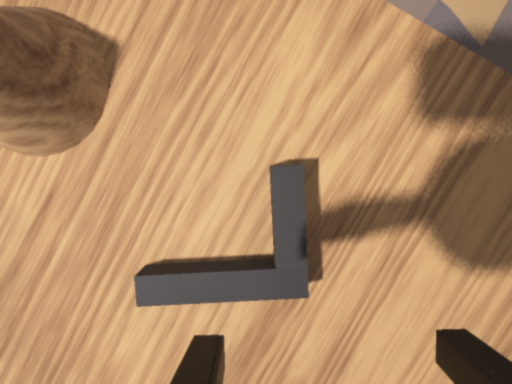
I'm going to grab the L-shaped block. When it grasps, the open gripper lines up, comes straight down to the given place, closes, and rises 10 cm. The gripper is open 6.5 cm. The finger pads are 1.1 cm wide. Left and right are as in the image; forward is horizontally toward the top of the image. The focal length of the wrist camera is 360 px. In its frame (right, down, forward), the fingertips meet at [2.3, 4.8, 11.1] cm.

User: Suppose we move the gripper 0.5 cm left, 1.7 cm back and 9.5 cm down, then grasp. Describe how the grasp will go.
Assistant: A finger hits the L-shaped block on the way in.

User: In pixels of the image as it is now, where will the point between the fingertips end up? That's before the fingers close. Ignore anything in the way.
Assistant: [286, 290]

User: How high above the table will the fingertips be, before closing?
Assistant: 0.5 cm

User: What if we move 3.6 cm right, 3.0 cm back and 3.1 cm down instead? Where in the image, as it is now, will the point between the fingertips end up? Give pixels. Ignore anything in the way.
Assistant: [401, 378]

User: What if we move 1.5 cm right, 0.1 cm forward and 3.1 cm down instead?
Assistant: [352, 304]

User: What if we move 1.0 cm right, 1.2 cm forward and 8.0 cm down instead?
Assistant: [318, 247]

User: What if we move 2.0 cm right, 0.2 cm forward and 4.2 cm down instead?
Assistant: [357, 291]
